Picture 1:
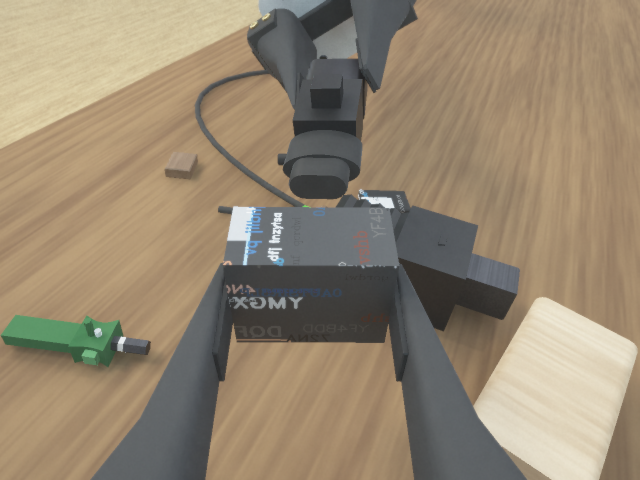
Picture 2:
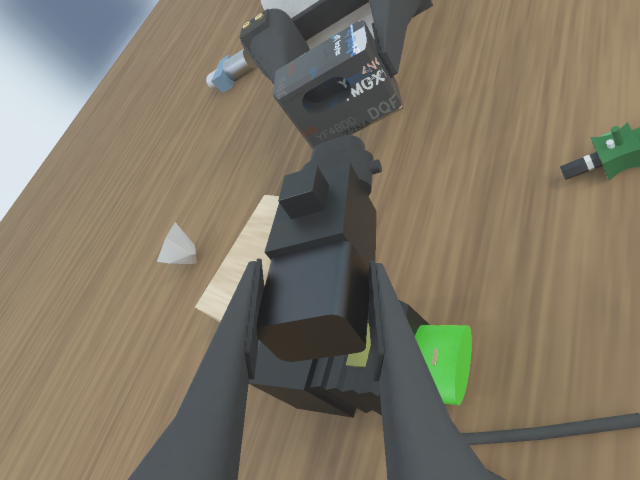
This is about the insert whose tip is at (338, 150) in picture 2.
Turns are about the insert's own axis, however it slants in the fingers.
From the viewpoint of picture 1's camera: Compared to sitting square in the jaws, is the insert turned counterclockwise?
no

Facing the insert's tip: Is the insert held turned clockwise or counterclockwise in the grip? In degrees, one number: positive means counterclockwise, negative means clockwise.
-27

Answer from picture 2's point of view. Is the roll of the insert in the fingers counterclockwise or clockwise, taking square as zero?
counterclockwise
